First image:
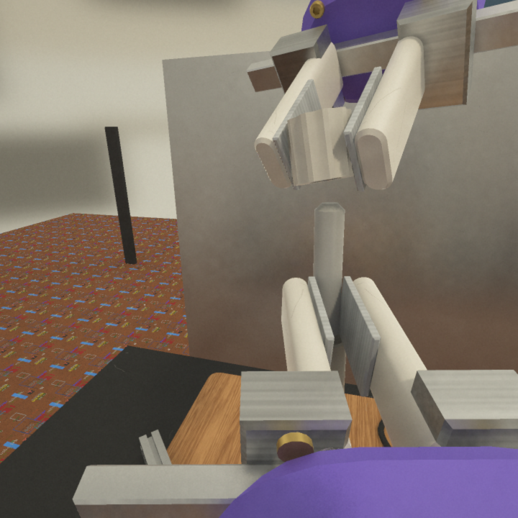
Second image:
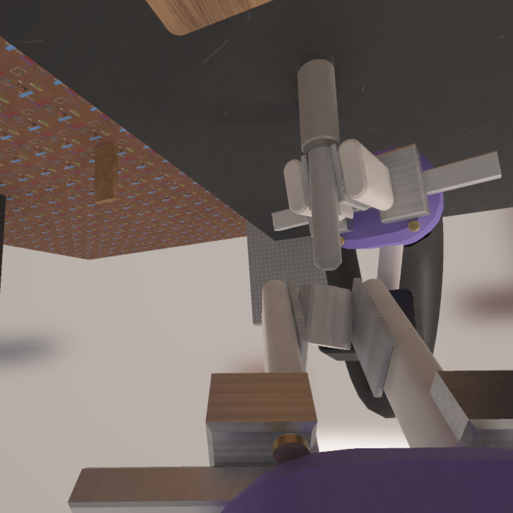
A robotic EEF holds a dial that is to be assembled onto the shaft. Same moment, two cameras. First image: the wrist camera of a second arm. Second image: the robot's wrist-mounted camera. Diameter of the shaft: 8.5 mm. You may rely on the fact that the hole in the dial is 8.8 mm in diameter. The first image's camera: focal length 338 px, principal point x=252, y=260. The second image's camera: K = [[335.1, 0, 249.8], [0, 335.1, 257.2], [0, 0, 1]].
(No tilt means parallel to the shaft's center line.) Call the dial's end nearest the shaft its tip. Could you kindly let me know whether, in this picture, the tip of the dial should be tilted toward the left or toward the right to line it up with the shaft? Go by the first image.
The tip should be tilted toward the left.
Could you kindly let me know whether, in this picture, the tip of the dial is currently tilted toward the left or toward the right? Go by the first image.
The tip is tilted toward the right.
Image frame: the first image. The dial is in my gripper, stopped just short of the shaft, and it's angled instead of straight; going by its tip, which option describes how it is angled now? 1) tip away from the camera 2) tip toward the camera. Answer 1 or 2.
2
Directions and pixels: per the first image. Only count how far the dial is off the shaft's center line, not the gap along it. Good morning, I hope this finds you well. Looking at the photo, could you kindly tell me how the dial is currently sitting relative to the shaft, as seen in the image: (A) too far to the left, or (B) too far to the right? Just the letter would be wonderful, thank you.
A
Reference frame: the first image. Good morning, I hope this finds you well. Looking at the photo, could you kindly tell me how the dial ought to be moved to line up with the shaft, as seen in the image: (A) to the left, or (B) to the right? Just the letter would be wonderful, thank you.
B
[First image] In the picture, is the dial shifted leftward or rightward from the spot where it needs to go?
It's shifted leftward.
